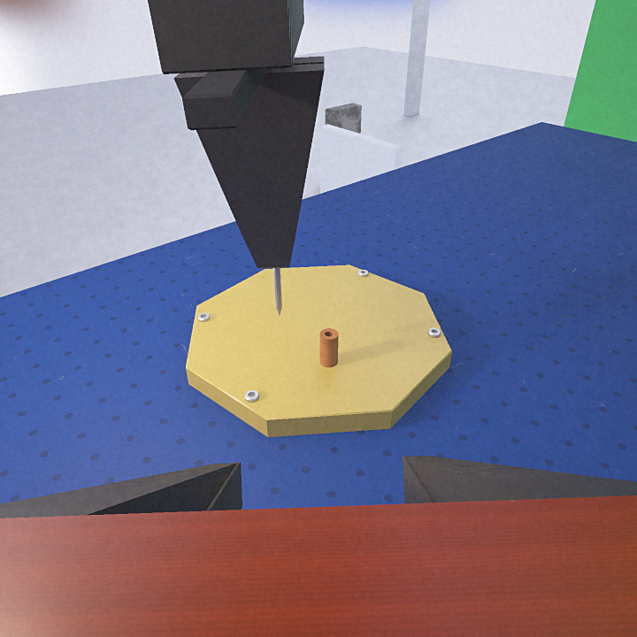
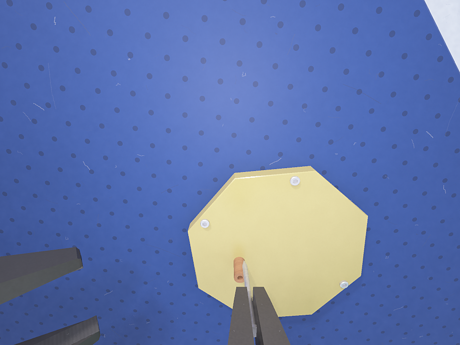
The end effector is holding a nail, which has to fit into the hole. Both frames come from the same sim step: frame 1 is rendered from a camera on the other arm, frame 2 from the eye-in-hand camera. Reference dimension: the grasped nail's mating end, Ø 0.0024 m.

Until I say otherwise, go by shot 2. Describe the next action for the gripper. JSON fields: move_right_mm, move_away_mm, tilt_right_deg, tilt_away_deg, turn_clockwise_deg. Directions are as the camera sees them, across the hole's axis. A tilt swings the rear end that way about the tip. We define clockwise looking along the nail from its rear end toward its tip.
{"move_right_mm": -2.8, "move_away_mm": 18.6, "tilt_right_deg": -2, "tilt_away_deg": 0, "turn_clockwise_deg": 0}
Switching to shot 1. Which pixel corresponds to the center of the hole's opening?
(329, 333)
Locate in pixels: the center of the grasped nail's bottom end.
(279, 315)
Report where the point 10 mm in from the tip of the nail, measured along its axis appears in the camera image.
(278, 292)
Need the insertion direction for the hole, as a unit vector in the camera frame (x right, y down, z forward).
[0.00, 0.82, 0.57]
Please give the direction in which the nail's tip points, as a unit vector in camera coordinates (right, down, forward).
[0.00, 0.84, 0.54]
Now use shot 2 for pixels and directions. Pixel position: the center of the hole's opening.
(240, 278)
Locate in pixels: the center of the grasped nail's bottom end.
(244, 260)
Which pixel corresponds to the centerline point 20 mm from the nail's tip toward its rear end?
(248, 292)
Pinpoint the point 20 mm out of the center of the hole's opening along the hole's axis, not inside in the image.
(241, 309)
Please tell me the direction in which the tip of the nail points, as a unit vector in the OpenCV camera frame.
[-0.04, -0.33, 0.94]
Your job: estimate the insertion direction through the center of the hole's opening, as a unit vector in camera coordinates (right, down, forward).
[0.00, -0.33, 0.94]
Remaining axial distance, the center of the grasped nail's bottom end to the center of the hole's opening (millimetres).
7.5 mm
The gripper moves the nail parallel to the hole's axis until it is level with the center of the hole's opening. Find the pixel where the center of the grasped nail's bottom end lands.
(243, 251)
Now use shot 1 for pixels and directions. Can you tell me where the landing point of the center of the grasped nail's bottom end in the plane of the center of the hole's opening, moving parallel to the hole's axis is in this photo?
(280, 331)
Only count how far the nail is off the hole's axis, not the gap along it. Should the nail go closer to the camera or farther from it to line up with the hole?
Closer
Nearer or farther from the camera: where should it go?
nearer
